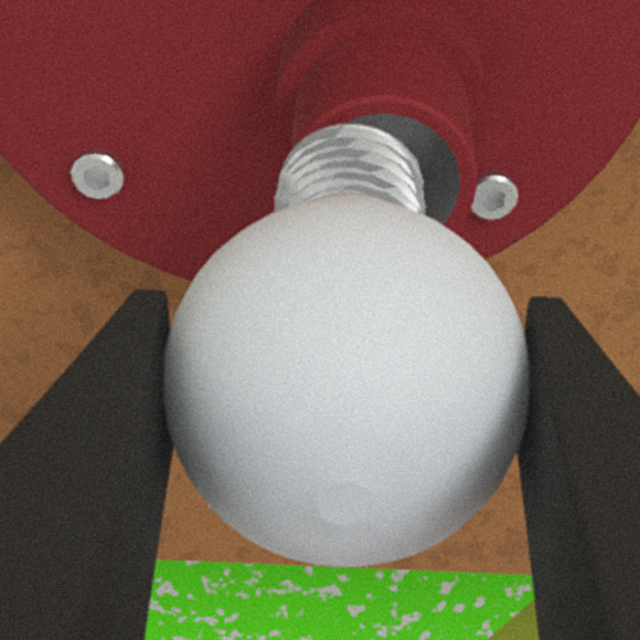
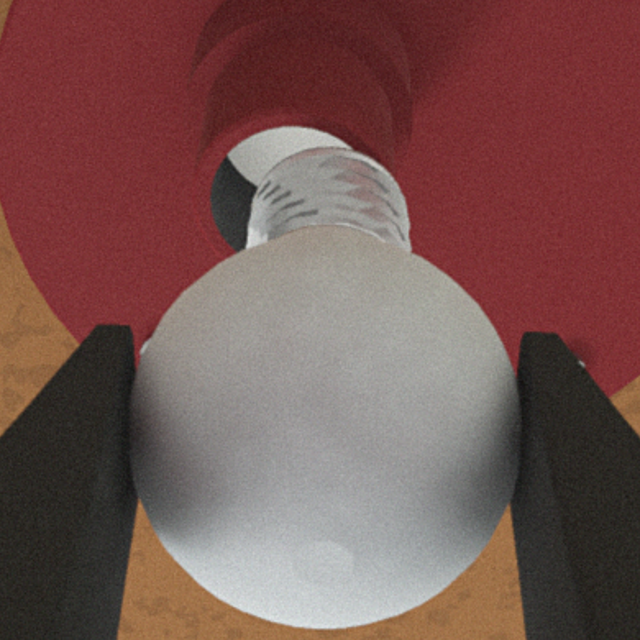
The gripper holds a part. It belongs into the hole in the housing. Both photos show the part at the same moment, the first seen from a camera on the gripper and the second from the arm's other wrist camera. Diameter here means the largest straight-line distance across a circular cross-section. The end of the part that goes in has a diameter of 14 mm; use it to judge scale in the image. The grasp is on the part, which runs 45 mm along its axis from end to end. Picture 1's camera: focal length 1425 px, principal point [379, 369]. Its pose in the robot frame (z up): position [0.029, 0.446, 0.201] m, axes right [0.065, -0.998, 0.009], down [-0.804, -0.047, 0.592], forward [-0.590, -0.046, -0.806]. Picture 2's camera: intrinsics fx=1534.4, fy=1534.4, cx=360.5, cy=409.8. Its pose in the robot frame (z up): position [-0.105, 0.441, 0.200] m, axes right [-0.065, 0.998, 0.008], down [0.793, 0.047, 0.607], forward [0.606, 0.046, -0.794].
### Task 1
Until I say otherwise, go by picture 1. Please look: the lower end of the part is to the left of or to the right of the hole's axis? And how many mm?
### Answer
left, 3.1 mm
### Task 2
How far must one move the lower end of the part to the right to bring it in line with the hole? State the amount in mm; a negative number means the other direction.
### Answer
3.1
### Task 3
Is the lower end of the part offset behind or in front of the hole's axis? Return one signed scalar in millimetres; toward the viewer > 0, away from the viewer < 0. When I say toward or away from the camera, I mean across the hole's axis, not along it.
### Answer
0.4
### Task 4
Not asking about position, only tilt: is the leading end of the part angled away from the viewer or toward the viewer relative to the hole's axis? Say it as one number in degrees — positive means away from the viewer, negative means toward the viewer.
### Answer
0
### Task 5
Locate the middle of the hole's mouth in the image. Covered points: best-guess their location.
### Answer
[383, 184]
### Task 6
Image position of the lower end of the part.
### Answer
[350, 186]
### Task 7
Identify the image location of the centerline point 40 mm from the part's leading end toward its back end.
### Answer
[345, 458]
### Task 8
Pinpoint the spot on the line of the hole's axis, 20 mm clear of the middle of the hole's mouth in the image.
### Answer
[385, 300]
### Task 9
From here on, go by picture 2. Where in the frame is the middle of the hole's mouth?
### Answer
[293, 202]
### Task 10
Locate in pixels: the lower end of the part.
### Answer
[329, 213]
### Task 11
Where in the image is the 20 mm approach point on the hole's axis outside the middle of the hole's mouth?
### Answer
[287, 331]
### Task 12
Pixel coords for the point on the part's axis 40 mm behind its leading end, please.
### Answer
[324, 514]
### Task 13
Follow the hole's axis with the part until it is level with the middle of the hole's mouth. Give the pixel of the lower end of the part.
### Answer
[329, 206]
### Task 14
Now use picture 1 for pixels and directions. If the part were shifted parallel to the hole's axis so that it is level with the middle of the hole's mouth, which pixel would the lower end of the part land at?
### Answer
[350, 180]
